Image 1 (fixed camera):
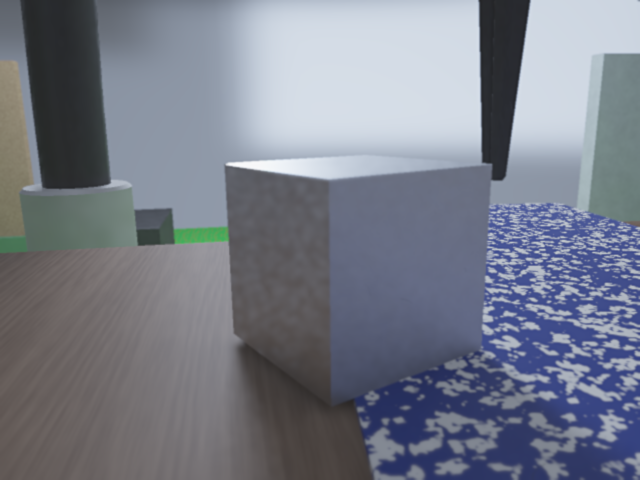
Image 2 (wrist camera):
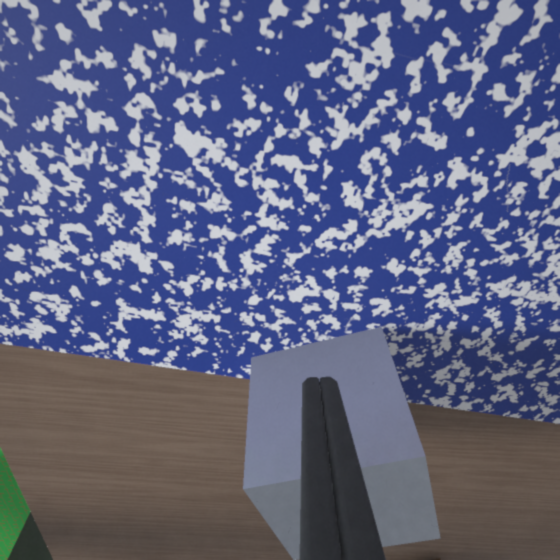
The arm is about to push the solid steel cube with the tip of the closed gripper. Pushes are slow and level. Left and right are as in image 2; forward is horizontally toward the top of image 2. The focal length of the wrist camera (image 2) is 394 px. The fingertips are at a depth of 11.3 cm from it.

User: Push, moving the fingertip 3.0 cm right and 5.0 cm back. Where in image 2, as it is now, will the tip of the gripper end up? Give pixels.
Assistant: [395, 474]

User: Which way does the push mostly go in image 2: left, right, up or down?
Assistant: down

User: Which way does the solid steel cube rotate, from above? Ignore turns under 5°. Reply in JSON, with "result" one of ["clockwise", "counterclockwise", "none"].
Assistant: {"result": "clockwise"}

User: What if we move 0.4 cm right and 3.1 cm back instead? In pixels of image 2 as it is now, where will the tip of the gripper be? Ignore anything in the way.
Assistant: [327, 443]

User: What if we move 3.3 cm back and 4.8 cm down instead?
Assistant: [304, 347]
